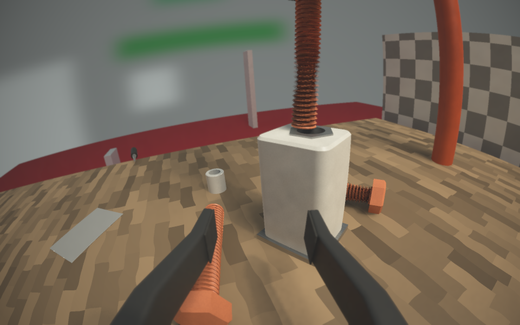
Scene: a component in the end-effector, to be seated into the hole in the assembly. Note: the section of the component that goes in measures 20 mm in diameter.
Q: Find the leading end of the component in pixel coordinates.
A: x=303, y=126

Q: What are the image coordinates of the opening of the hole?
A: x=311, y=130

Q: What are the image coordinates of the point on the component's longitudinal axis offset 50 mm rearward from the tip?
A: x=307, y=60

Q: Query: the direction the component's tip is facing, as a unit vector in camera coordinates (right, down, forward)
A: [-0.02, 0.93, 0.36]

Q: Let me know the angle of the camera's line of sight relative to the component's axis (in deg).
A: 77.6°

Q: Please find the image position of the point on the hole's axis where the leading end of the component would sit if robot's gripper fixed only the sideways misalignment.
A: x=311, y=129

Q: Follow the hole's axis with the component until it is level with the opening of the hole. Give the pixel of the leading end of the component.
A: x=303, y=127

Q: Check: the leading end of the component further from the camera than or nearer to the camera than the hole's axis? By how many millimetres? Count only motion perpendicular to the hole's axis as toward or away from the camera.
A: Unclear from this view: somewhere between 2.0 mm nearer and 11.0 mm further. I'd look again from closer, or from another side.

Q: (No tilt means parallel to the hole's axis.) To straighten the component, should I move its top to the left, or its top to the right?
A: Top to the left

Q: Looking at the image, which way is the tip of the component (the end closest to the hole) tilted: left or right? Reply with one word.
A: left

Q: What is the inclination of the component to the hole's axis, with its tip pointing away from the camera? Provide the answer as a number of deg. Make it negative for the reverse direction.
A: -1.4

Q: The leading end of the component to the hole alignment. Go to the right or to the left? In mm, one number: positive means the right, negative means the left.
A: +5.7
